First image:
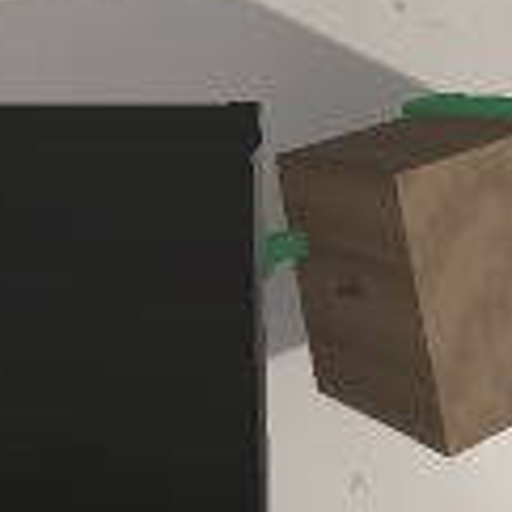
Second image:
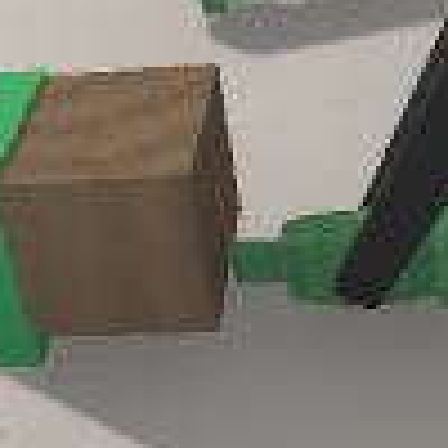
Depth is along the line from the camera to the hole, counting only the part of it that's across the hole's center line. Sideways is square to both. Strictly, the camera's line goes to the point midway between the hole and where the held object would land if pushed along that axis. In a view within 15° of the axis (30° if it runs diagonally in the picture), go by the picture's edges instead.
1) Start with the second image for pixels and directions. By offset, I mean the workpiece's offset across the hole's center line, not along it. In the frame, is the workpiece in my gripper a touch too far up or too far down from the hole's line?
down
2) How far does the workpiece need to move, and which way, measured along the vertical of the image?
8.2 mm toward the top
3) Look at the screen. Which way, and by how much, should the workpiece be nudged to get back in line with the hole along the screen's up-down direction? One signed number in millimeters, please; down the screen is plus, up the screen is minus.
-8.2 mm
